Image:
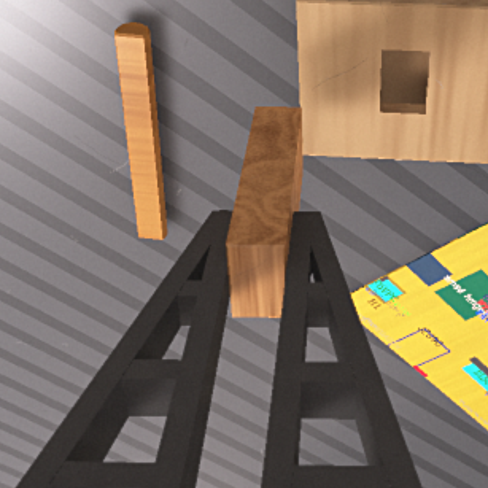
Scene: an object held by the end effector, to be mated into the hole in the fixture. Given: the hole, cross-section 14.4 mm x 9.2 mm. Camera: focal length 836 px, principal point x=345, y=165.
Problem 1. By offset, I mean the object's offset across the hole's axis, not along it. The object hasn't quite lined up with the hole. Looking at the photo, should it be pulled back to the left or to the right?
It should be pulled back to the right.
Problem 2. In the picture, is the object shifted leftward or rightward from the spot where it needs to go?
It's shifted leftward.
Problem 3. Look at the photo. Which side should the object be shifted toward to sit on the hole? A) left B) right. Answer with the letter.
B
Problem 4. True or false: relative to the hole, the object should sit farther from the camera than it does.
False
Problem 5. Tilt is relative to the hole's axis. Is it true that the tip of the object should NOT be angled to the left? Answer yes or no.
yes
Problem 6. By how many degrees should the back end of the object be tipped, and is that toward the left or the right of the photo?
3°, toward the left.
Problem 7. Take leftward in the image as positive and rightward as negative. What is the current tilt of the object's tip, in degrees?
3°
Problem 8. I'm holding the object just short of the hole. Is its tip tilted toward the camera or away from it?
Away from the camera.
